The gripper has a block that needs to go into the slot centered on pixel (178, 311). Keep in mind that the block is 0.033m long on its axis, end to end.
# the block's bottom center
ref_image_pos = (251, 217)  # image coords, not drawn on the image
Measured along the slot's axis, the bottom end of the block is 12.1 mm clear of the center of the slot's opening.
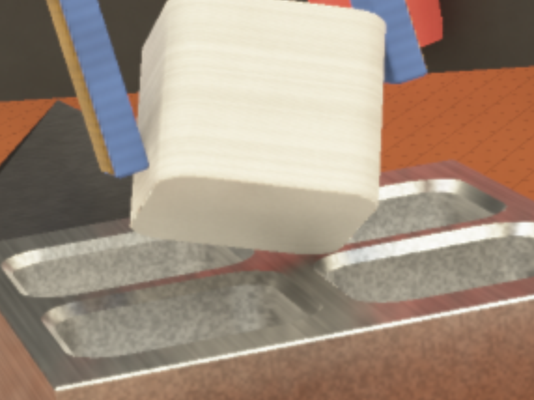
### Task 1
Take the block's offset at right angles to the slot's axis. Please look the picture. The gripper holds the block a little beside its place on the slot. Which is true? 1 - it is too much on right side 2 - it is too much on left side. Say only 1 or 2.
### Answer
1
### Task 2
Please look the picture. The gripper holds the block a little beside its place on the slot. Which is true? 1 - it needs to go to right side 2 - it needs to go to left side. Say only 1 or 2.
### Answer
2
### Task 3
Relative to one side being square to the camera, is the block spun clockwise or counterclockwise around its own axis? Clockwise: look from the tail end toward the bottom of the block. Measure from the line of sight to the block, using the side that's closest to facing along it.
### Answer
counterclockwise
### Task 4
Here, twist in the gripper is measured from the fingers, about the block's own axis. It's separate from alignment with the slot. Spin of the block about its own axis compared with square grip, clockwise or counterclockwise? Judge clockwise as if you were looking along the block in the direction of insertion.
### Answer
counterclockwise
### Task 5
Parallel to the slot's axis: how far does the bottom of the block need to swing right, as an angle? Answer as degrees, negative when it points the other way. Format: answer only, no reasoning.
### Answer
+11
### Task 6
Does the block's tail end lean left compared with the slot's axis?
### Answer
no
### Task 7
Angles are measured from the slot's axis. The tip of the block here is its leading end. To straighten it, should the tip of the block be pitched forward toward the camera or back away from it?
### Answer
The tip should be pitched back away from the camera.
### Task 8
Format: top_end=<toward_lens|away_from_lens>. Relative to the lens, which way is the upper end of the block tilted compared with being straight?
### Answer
top_end=away_from_lens
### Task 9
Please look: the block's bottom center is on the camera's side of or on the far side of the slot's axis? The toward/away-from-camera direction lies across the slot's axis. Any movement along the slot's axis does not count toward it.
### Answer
far side
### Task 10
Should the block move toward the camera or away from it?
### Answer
toward
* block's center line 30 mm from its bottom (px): (260, 52)
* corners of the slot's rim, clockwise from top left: (46, 309), (264, 268), (319, 314), (84, 359)
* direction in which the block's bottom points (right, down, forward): [-0.04, 0.94, -0.33]
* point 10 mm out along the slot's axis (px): (170, 254)
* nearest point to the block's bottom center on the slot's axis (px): (168, 241)
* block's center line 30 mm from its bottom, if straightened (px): (228, 44)
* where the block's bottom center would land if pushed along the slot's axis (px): (261, 285)
